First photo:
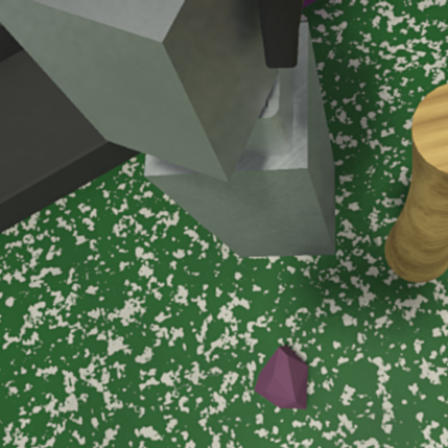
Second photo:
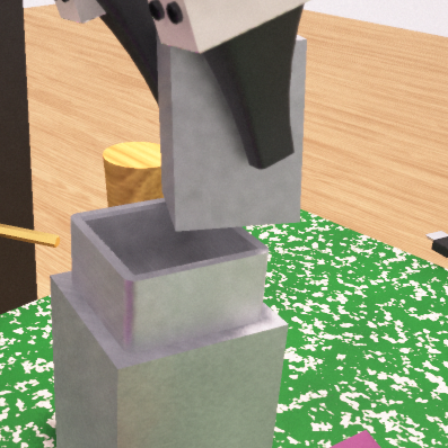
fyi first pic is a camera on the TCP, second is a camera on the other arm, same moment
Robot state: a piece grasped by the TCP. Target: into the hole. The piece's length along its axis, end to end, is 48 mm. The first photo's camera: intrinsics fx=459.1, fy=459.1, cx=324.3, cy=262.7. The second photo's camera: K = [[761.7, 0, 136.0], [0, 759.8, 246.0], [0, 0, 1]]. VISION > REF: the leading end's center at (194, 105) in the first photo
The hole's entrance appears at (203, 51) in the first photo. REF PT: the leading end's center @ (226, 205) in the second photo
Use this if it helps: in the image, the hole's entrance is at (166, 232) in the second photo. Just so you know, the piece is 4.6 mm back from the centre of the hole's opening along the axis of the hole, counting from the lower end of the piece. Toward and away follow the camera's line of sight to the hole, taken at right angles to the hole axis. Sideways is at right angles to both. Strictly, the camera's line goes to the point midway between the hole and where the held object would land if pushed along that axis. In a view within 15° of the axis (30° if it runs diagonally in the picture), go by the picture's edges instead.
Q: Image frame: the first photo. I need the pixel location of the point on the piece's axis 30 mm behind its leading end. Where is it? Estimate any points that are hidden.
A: (151, 13)

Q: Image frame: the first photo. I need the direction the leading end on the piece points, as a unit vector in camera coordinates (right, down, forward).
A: [0.00, 0.25, 0.97]

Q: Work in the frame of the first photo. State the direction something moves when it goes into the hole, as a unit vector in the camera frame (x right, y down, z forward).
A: [0.10, 0.23, 0.97]

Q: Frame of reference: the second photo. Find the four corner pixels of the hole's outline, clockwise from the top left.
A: (84, 217), (191, 198), (253, 247), (135, 273)

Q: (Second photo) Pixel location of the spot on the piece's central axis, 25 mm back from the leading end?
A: (226, 119)

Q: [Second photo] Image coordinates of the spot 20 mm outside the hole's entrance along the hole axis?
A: (168, 165)

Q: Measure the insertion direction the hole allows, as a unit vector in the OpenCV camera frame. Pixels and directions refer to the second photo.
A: [-0.02, 0.88, 0.47]

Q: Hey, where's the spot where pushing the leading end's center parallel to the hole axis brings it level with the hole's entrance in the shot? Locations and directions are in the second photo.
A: (225, 220)

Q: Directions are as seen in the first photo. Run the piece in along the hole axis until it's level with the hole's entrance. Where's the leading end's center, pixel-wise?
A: (201, 114)

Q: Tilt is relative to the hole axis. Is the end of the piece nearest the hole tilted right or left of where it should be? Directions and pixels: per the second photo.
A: right

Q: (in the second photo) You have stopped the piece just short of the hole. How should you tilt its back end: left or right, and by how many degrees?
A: Right, 4°

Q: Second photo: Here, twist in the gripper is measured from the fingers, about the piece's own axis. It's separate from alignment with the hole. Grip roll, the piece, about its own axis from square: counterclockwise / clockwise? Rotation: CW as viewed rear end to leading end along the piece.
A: clockwise

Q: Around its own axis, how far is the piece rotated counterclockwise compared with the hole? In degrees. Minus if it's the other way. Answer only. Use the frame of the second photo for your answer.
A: -20

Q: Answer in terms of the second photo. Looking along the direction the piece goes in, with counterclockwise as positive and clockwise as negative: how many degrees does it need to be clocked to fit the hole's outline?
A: 20°

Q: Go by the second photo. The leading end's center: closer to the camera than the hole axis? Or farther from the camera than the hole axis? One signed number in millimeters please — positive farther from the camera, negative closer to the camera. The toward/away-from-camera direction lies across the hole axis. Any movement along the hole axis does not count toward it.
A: 10.1

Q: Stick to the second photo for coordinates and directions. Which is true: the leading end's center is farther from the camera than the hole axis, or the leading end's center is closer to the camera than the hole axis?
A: farther

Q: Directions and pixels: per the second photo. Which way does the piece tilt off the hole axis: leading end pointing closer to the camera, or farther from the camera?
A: closer

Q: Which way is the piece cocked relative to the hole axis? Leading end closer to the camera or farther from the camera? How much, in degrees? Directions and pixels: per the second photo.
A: closer, 4 degrees
